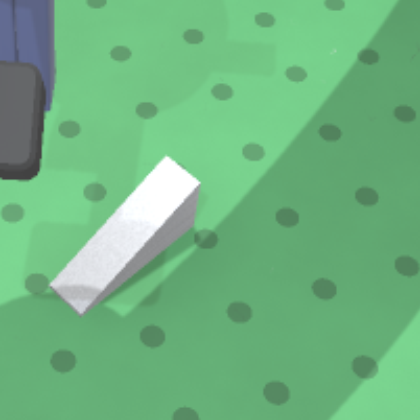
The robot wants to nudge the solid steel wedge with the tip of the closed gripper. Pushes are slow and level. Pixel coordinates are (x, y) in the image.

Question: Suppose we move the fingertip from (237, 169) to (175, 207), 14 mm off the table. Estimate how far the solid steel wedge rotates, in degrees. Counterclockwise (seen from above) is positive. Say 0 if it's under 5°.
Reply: 0
